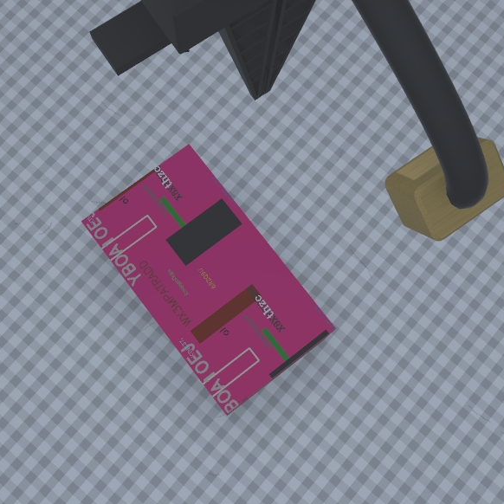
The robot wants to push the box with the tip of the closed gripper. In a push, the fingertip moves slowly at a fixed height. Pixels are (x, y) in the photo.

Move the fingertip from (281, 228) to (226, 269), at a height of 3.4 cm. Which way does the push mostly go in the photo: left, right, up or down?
left

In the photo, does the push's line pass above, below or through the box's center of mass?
Through it

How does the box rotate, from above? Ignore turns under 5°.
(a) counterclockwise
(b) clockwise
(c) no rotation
c
